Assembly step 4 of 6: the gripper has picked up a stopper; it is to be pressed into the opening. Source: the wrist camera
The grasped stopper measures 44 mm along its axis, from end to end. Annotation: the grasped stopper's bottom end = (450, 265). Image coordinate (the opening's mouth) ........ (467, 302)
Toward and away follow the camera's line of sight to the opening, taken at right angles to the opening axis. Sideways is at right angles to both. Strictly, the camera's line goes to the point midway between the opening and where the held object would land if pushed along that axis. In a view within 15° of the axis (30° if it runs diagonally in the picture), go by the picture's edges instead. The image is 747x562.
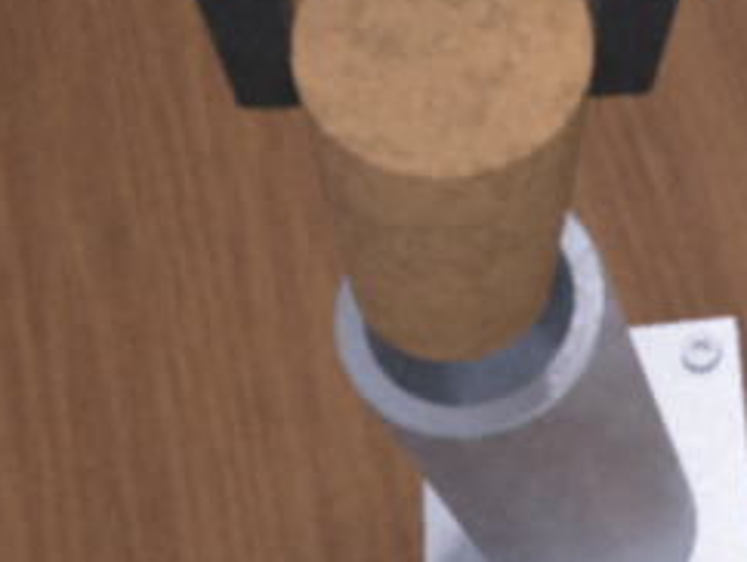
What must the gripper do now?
Tilt the stopper's top 11.1° to the left and 5.7° further from the camera, pivoting on its lower end. Shift the stopper 4 mm further from the camera. Then guide it straight in.
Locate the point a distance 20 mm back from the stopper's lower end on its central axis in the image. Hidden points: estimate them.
(447, 174)
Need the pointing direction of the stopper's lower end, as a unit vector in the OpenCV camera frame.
[0.02, 0.53, 0.85]
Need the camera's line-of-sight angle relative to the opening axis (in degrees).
26.9
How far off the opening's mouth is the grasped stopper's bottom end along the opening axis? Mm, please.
18 mm
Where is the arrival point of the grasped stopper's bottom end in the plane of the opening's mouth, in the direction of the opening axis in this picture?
(487, 331)
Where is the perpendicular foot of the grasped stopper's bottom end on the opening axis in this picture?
(429, 234)
